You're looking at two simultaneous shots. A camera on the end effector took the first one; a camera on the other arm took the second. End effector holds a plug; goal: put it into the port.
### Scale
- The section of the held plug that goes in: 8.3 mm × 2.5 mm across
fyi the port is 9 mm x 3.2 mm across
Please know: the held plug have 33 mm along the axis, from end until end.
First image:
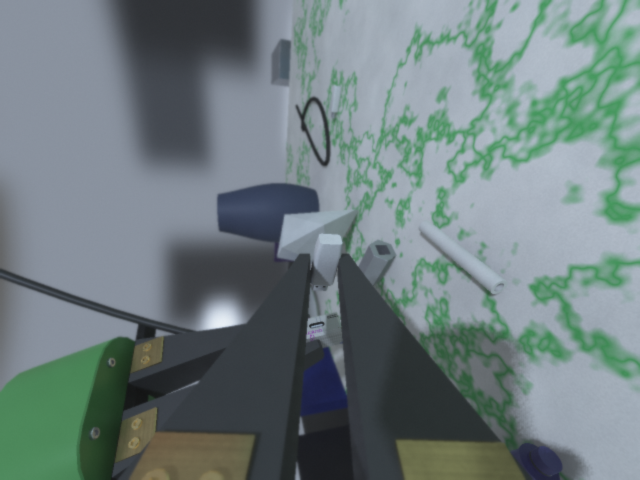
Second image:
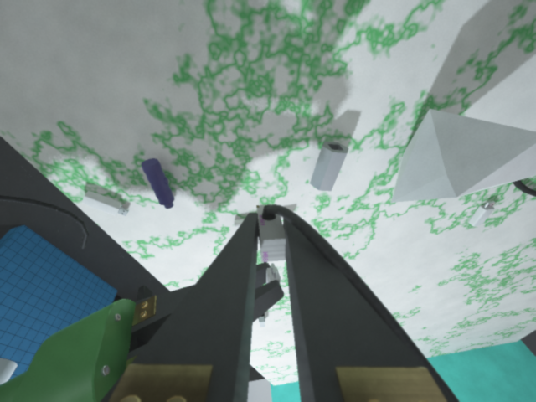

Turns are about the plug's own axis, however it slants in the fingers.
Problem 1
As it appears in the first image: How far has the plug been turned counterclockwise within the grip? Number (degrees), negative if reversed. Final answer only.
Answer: 6
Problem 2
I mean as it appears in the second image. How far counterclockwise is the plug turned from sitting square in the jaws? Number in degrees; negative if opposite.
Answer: -6
